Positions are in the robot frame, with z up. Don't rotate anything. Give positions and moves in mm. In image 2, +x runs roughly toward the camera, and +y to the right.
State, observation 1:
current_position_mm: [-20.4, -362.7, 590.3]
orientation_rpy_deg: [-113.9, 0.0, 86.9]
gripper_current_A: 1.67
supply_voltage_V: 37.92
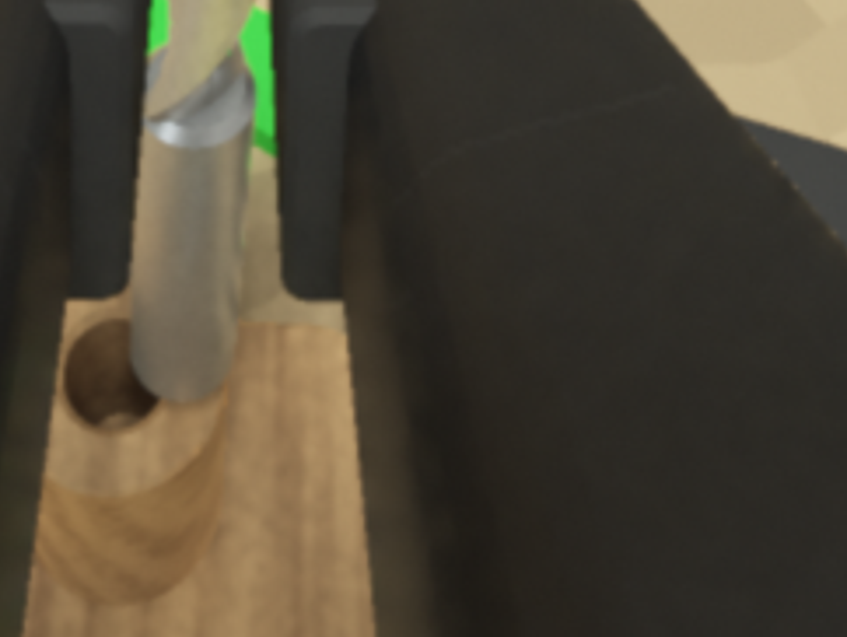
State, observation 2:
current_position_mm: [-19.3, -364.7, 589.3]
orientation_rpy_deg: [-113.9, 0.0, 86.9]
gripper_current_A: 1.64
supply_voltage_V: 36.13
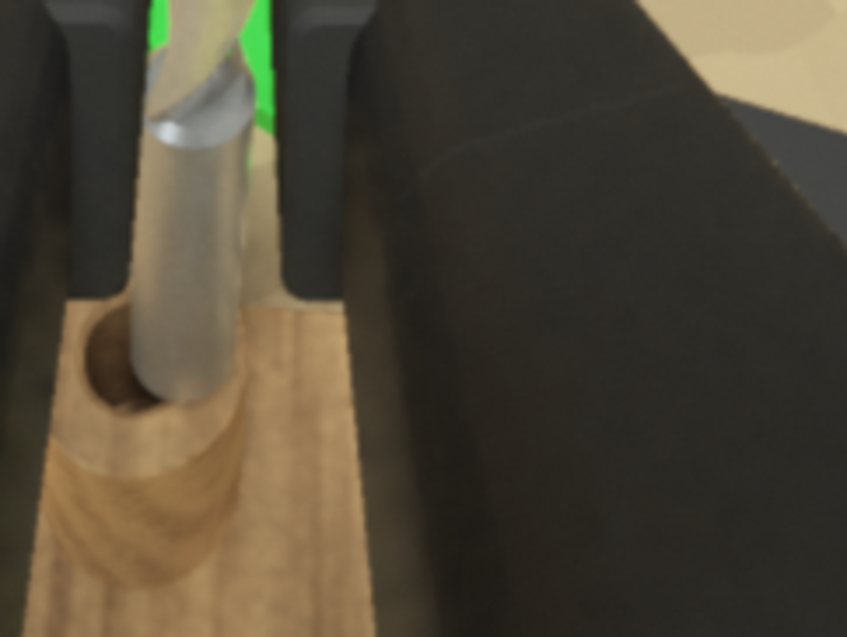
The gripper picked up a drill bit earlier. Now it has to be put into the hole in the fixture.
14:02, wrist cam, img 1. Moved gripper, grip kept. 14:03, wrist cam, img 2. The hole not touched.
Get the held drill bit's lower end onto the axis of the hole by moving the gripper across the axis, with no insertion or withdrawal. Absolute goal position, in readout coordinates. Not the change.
[-20.5, -369.0, 589.3]

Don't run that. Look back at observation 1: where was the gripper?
[-20.4, -362.7, 590.3]

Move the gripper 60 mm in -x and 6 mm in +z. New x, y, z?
[-79.3, -364.7, 595.3]
